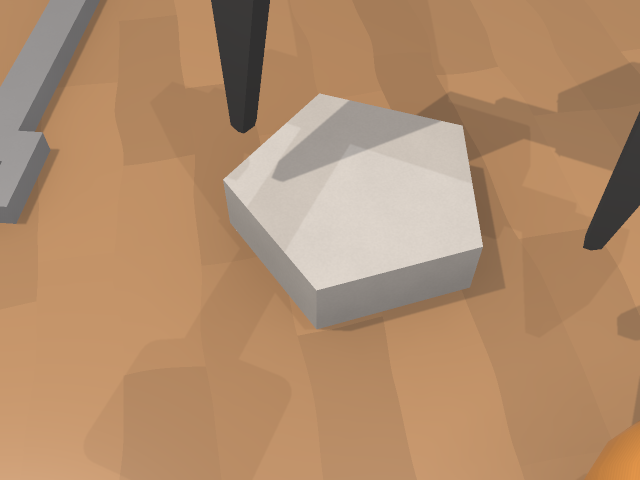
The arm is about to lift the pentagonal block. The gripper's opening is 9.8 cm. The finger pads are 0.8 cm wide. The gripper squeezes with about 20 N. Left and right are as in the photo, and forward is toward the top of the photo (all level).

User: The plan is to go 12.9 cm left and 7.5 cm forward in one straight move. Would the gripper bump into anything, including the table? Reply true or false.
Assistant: false
